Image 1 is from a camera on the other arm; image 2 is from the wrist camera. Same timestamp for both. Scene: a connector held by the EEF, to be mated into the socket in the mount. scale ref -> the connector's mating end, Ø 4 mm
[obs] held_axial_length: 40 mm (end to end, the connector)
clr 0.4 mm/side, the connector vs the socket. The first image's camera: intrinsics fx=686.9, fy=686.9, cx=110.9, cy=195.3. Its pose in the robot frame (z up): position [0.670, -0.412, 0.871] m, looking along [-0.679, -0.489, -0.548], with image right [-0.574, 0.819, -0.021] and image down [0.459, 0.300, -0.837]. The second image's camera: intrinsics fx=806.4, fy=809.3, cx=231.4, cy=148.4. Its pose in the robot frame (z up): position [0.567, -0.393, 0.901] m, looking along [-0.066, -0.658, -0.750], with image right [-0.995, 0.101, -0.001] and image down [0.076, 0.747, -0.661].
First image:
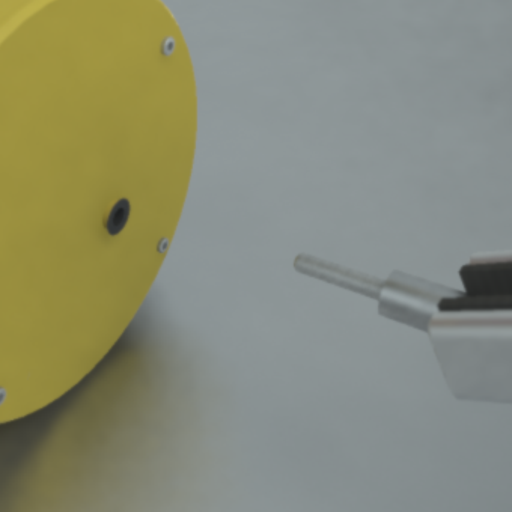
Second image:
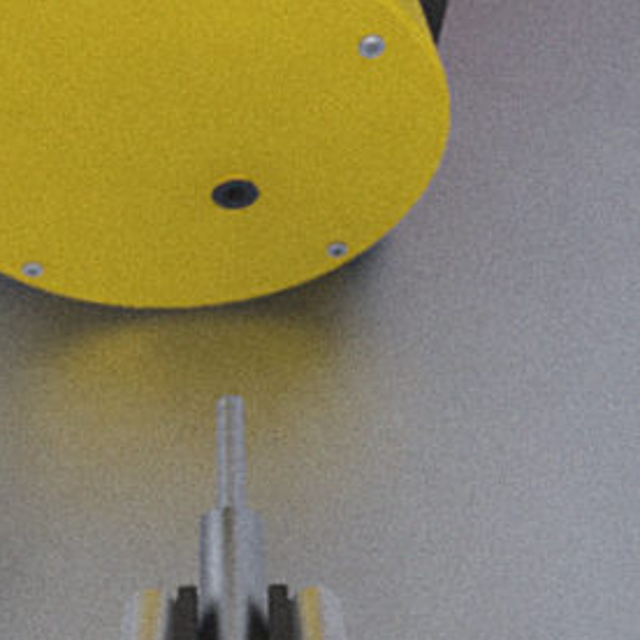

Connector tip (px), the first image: [297, 261]
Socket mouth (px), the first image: [118, 216]
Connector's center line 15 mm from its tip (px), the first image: [371, 286]
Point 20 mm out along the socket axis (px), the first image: [188, 245]
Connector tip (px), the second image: [230, 398]
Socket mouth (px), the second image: [235, 194]
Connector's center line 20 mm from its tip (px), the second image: [232, 536]
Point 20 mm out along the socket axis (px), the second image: [244, 280]
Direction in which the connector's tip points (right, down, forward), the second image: [-0.01, -0.69, 0.73]
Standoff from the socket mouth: 47 mm
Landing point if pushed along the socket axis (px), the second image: [211, 161]
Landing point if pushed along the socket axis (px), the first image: [106, 188]
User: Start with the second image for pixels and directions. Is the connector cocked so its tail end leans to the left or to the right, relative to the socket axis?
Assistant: Left
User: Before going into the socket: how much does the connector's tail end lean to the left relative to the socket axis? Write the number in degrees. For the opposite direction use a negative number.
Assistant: +3
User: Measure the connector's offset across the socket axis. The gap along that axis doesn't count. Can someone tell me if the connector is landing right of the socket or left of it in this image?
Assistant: It's landing left of it.
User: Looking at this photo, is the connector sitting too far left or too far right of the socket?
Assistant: It's sitting too far left.
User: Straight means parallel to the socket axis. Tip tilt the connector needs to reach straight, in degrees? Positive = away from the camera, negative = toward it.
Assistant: -5°
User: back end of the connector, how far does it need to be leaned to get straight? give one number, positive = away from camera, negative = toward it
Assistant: +5°
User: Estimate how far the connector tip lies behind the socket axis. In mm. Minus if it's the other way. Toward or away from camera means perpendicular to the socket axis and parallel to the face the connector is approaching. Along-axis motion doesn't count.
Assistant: -11
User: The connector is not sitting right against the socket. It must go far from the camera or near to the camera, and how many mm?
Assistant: Far from the camera, by 11 mm.
